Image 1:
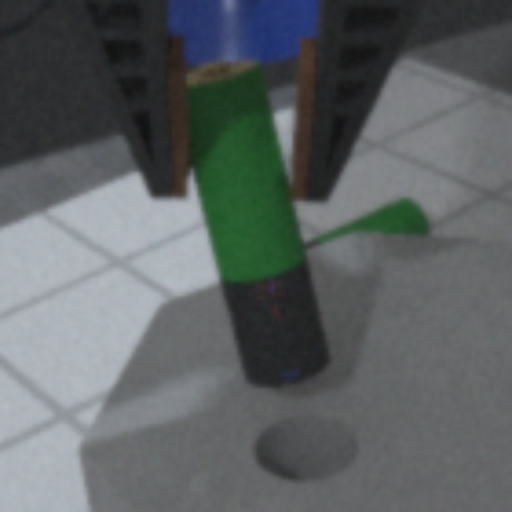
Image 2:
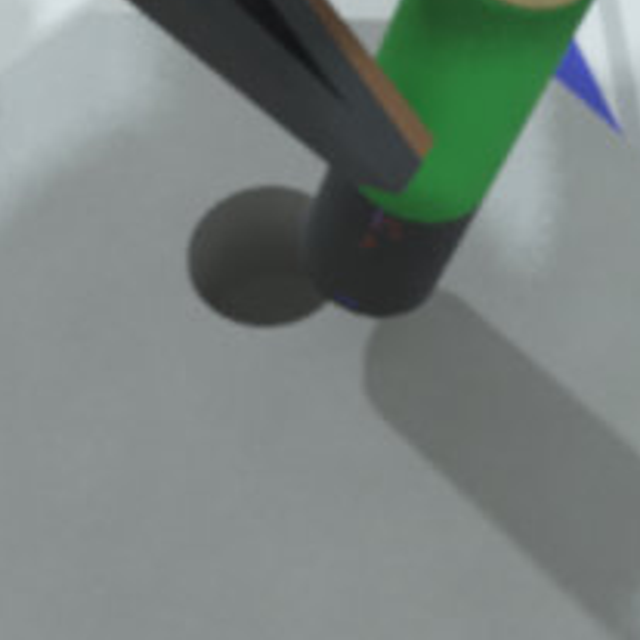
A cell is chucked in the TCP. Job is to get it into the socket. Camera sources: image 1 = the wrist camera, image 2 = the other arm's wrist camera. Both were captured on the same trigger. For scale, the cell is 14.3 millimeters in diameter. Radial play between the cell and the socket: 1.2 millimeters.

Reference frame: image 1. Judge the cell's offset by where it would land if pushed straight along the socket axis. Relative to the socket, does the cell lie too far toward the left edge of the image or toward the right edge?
It lies too far toward the left edge.

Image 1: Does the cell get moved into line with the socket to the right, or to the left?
right

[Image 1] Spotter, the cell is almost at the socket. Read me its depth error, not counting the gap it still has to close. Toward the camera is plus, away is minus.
-11 mm

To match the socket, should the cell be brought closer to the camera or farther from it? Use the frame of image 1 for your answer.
Closer

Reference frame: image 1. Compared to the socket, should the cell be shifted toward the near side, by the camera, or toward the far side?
Toward the near side, 11 mm.

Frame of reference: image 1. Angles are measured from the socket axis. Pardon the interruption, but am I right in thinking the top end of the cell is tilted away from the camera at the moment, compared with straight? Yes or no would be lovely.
Yes

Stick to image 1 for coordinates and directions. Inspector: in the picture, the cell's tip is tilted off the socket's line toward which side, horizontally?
Right
